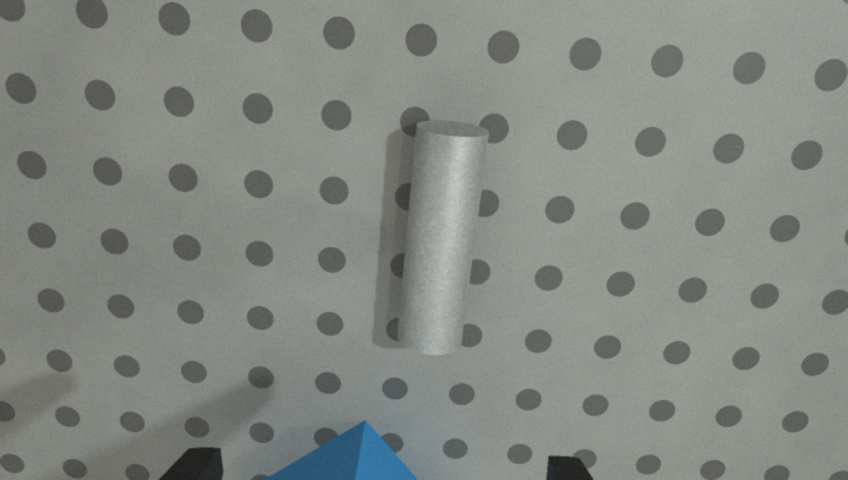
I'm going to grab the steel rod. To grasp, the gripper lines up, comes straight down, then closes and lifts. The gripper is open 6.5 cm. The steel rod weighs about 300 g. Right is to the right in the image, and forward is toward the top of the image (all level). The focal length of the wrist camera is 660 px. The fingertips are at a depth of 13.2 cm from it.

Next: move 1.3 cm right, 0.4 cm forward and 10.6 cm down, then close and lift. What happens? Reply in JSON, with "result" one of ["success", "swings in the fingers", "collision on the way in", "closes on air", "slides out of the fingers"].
{"result": "slides out of the fingers"}

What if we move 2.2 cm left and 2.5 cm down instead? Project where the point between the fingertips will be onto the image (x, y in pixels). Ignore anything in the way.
[299, 390]
